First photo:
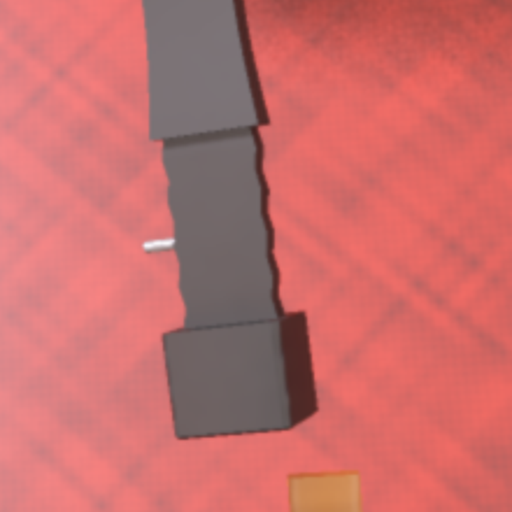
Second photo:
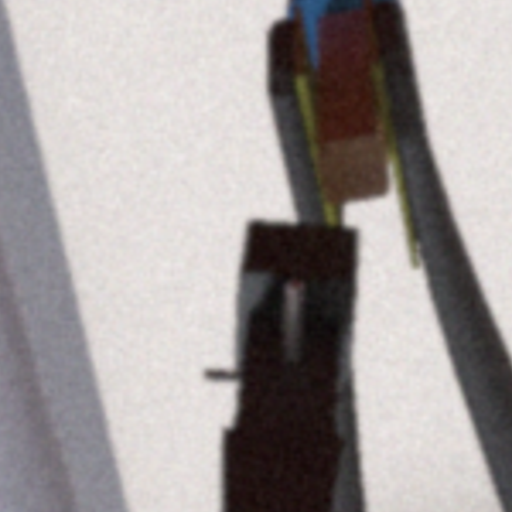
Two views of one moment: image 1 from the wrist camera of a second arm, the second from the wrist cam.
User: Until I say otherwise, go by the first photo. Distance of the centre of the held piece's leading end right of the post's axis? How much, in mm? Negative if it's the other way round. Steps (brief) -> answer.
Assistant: Leading end at [248, 426], post at [323, 474]
Gap along the axis ≈ 5.0 mm
Pushed straight on, it lands at [252, 483]
Its miss has a component of 71.9 px left
Scale that way ≈ 11.15 px/mm
Offset = 71.9 / 11.15 = 6.4 mm
=> -6.4

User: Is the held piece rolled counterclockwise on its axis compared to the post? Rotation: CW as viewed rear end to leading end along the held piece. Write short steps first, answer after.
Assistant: Across its leading end, its midline runs from [191, 431] to [306, 421]
Matched to the post, that would run from [188, 433] to [308, 419]
So it's rolled about 14° clockwise
=> No

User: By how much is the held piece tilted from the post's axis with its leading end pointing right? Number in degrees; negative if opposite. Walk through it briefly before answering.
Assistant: Leading end at [248, 426]
30 mm back along its center line: [204, 87]
If it were straight, that would be at [226, 88]
The difference has a component of 21.5 px left
At about 11.39 px/mm, that's 21.5 / 11.39 = 1.9 mm
Its rear end leans asin(1.9 / 30) = 4° that way, so its leading end points right
=> 4

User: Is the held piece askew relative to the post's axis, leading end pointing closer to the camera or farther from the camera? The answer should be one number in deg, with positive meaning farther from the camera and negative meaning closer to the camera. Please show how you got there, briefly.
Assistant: Leading end at [248, 426]
30 mm back along its center line: [204, 87]
If it were straight, that would be at [226, 88]
The difference has a component of 4.5 px closer to the camera
At about 1.79 px/mm, that's 4.5 / 1.79 = 2.5 mm
Its rear end leans asin(2.5 / 30) = 5° that way, so its leading end points farther from the camera
=> 5

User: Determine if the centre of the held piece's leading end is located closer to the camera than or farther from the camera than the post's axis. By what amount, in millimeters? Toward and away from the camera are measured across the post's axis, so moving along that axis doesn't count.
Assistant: 6.5 mm closer

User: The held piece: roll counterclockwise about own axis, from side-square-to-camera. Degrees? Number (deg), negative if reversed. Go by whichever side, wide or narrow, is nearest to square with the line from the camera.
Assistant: -17
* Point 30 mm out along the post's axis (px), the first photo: [302, 148]
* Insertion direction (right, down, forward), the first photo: [0.06, 1.00, -0.01]
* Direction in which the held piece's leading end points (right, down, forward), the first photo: [0.13, 0.99, 0.07]
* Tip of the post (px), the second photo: [353, 171]
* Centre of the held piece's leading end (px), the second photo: [300, 269]
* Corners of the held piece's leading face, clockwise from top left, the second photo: [246, 216], [361, 224], [353, 320], [241, 312]
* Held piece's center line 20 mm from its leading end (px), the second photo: [287, 404]
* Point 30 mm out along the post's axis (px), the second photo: [360, 333]
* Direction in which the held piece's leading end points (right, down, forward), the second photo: [0.05, -0.39, 0.92]
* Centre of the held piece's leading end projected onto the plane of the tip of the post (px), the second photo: [301, 244]
